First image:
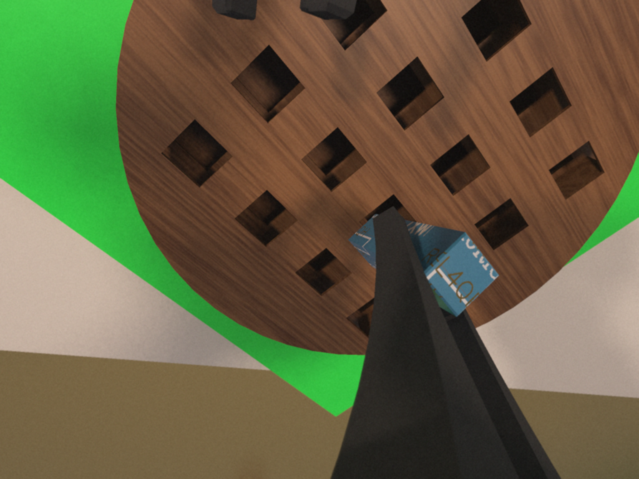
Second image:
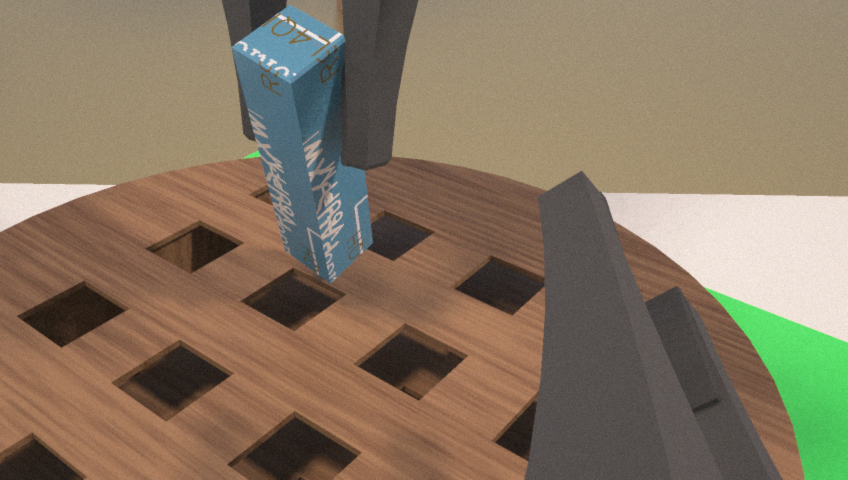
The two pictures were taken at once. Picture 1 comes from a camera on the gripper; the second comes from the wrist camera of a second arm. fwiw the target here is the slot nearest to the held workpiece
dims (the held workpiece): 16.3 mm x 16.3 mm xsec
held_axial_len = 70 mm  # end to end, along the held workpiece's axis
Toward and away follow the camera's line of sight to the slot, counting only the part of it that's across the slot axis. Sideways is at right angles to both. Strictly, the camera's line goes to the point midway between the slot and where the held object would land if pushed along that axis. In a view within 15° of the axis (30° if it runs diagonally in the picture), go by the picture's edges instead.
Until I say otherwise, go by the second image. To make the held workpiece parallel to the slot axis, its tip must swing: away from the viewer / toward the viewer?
Toward
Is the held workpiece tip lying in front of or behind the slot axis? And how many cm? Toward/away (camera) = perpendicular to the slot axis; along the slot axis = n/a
Behind, 0.2 cm
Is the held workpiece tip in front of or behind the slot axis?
Behind
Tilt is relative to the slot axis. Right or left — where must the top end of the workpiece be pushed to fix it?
It must be pushed to the right.
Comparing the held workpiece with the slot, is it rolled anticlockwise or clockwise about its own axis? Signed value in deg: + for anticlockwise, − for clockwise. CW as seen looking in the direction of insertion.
-2
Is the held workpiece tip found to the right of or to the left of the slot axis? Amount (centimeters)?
Right, 1.0 cm
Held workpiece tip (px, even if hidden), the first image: (373, 240)
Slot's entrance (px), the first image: (388, 222)
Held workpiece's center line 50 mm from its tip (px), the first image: (426, 261)
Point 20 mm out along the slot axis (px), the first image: (400, 242)
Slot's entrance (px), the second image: (293, 297)
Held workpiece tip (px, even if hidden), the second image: (329, 248)
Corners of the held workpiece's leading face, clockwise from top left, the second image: (288, 251), (327, 215), (370, 244), (330, 282)
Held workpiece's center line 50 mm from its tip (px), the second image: (304, 114)
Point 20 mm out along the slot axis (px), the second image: (288, 235)
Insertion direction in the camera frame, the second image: [-0.02, 0.84, 0.55]
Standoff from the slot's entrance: 1.4 cm
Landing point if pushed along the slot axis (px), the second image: (331, 289)
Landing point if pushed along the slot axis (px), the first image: (366, 226)
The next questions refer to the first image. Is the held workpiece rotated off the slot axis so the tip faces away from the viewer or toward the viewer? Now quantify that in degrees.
Away, 15 degrees
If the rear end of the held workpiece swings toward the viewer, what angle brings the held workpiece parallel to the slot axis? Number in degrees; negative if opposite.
-15
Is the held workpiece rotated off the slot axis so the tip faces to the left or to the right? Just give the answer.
Left
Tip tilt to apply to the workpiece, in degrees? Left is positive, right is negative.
-15°
